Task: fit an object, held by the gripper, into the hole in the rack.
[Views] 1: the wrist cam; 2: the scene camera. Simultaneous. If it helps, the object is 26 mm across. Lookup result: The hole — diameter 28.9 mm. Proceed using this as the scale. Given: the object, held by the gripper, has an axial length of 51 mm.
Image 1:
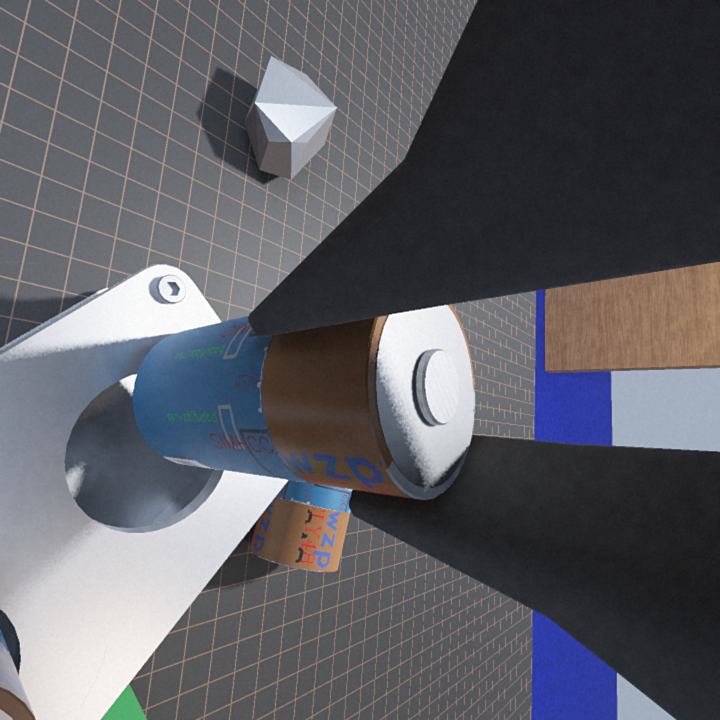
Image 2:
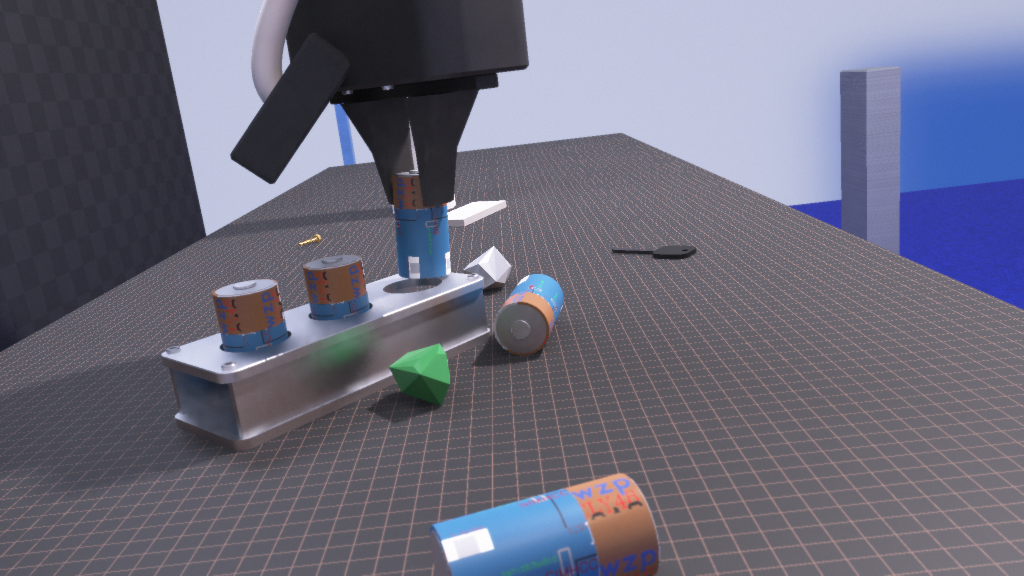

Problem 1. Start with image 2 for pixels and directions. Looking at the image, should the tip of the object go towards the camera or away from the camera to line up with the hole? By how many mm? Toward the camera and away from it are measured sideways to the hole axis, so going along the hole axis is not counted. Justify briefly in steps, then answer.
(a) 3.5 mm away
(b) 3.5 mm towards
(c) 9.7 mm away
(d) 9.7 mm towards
Image 2: leading end at [424, 273], hole at [412, 285]
Image 1: leading end at [201, 396], hole at [158, 450]
Let g be the gap along the axis, d the offset away from image 2's camera, and s the offset to the right in image 2
s ≈ 6.8 mm
In image 2 it looks 4.8 mm out along the axis: 0.97 g + 0.23 d = 4.8
In image 1 it looks -11.4 mm across the axis (down is positive): -0.95 d - 0.32 s = -11.4
Solving: g = 2.6 mm, d = 9.7 mm
So: d
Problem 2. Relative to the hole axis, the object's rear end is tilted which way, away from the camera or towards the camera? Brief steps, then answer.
If it were straight, the object would be seen about 77° from end-on
It's seen about 79° from end-on
Its rear end leans 79 - 77 = 2° away from the camera, so its leading end points towards the camera
So: away
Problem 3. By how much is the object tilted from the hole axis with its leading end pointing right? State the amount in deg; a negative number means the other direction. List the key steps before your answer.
Leading end at [424, 273]
30 mm back along its center line: [421, 214]
If it were straight, that would be at [416, 214]
The difference has a component of 5.0 px right
At about 2.05 px/mm, that's 5.0 / 2.05 = 2.4 mm
Its rear end leans asin(2.4 / 30) = 5° that way, so its leading end points left
So: -5
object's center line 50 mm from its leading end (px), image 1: [433, 386]
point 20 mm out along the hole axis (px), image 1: [212, 462]
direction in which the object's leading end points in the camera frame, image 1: [-0.79, 0.07, 0.61]
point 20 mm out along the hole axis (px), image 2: [406, 245]
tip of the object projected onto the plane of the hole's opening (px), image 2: [425, 278]
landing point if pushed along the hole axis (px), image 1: [195, 396]
